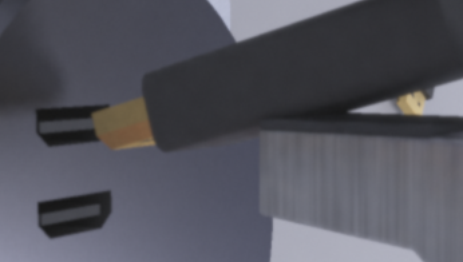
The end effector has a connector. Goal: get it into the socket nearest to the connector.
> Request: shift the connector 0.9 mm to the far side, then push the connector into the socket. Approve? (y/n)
No. Swing the connector's rear end 14° toward the bottom of the picture, pivoting on its tip. Then make that move, and slide it straight in.
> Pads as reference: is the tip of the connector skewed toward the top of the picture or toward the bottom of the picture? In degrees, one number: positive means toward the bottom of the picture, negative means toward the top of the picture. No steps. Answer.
16
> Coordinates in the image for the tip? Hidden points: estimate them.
x=130, y=129
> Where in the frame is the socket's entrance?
x=74, y=125
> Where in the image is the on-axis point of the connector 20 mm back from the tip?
x=267, y=86
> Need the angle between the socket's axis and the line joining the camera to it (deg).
50
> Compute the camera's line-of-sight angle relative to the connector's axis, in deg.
53
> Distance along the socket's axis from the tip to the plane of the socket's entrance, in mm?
9.6 mm
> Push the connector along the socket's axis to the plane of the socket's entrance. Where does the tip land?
x=69, y=128
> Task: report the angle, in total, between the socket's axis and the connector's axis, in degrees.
14
